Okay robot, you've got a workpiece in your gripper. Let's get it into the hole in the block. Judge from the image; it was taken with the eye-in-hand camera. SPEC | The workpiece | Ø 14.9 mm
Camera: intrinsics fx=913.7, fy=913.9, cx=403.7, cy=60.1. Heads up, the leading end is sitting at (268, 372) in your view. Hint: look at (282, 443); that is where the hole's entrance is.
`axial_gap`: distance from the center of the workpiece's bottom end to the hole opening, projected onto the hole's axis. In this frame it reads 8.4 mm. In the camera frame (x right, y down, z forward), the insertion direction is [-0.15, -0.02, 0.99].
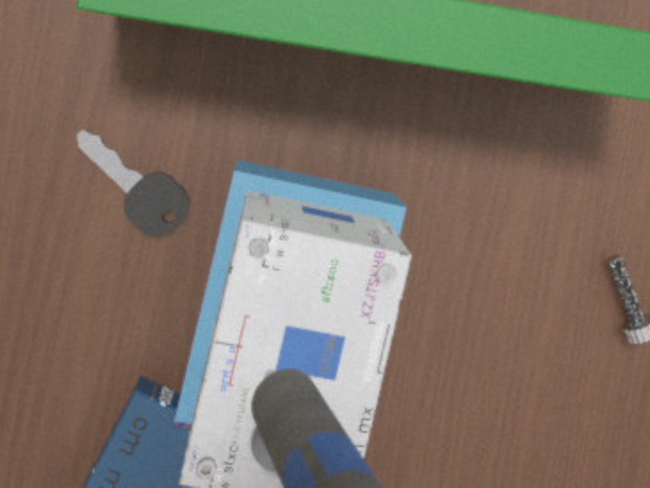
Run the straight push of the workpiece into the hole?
Not yet. Swing the workpiece's tail end 11° left, pivoting on its leading end. Shift the workpiece 3 mm right and 21 mm farther from the camera. Then push it straight in.
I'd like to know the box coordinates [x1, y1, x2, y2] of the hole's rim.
[250, 412, 314, 475]
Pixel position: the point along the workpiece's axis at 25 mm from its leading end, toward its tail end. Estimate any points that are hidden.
(290, 413)
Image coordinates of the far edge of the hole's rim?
(283, 475)
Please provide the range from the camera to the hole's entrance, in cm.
24.8 cm
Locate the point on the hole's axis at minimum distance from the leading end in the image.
(283, 459)
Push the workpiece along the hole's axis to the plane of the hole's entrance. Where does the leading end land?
(268, 360)
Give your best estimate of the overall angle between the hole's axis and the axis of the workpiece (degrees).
11
